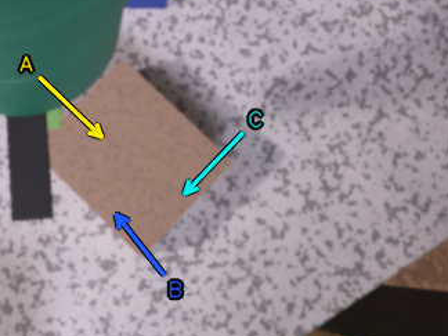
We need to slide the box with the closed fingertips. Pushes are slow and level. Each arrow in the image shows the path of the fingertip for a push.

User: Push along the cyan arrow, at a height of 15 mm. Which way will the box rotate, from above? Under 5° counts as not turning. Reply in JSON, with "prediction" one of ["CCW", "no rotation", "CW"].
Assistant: {"prediction": "CW"}
